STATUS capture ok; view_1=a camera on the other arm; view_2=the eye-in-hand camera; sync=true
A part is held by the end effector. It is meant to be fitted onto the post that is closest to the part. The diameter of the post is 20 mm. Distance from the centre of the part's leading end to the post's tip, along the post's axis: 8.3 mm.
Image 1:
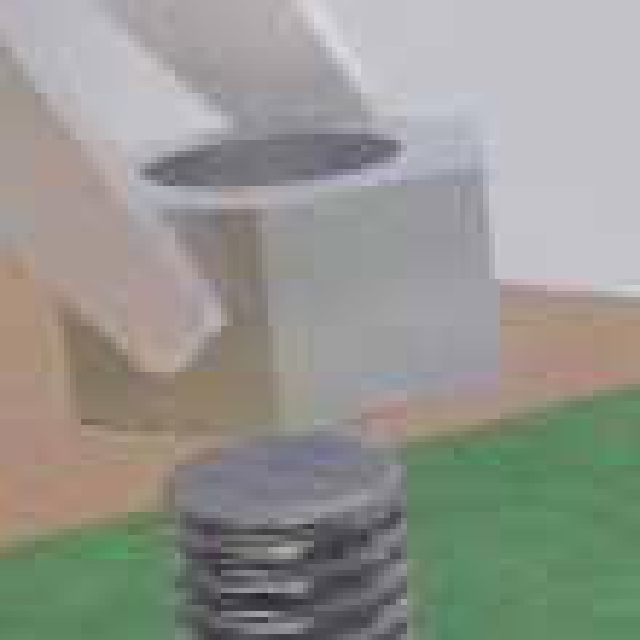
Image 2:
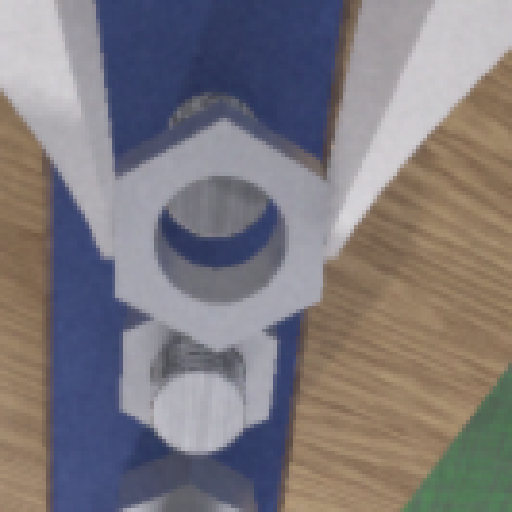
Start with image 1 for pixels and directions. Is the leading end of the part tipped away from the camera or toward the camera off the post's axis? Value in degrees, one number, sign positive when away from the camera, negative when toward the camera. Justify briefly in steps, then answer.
If it were straight, the part would be seen about 73° from end-on
It's seen about 75° from end-on
Its back end leans 75 - 73 = 2° away from the camera, so its leading end points toward the camera
=> -2
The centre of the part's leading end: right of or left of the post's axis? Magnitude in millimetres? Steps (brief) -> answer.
Leading end at [293, 372], post at [281, 470]
Gap along the axis ≈ 8.3 mm
Pushed straight on, it lands at [301, 472]
Its miss has a component of 19.9 px right
Scale that way ≈ 12.6 px/mm
Offset = 19.9 / 12.6 = 1.6 mm
=> Right, 1.6 mm
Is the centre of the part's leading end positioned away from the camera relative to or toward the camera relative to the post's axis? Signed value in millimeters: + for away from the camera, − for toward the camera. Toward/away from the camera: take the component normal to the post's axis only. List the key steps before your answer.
Image 1: leading end at [293, 372], post at [281, 470]
Image 2: leading end at [217, 211], post at [216, 186]
Let g be the gap along the axis, d the offset away from image 1's camera, and s the offset to the right in image 1
s ≈ 1.6 mm
In image 1 it looks 7.6 mm out along the axis: 0.95 g + 0.32 d = 7.6
In image 2 it looks -0.1 mm across the axis (right is positive): 0.89 d + 0.46 s = -0.1
Solving: g = 8.3 mm, d = -0.9 mm
=> -0.9
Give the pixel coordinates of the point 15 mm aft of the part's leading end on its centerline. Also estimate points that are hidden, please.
[273, 185]
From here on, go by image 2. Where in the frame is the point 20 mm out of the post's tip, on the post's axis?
[219, 223]
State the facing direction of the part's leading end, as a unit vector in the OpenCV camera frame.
[0.00, -0.44, 0.90]
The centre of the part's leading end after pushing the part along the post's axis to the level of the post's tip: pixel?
[216, 196]
